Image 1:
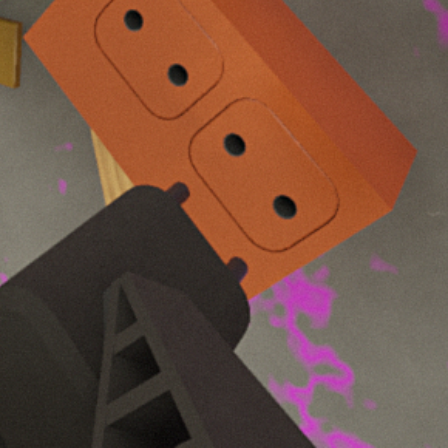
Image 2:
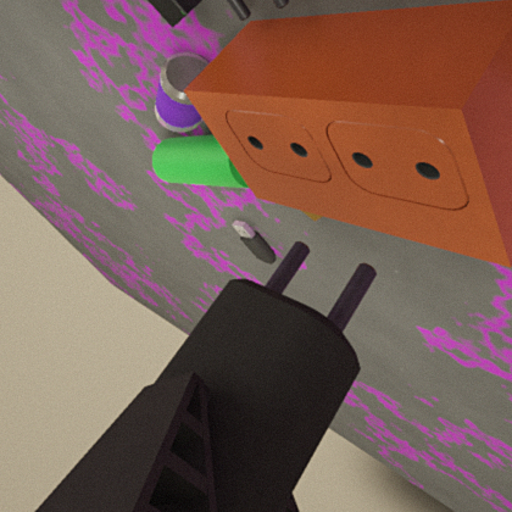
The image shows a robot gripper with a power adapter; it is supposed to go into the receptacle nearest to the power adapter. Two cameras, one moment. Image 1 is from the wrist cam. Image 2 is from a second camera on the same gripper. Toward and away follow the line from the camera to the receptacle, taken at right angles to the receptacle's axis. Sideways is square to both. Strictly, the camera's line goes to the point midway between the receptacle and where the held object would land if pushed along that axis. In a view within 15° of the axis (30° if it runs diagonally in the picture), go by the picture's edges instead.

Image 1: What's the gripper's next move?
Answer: It's lined up and straight, so guide it straight in.
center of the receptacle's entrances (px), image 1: (259, 175)
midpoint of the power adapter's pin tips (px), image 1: (210, 227)
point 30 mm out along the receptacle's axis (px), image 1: (210, 228)
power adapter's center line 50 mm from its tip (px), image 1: (72, 372)
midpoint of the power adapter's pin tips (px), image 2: (334, 256)
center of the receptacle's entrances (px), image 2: (393, 165)
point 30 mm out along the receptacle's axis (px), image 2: (334, 256)
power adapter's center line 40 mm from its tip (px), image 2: (233, 411)
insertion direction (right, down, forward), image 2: [0.58, -0.70, 0.42]
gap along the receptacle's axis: 29.8 mm
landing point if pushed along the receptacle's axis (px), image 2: (392, 165)
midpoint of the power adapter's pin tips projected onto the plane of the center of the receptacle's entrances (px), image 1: (258, 175)
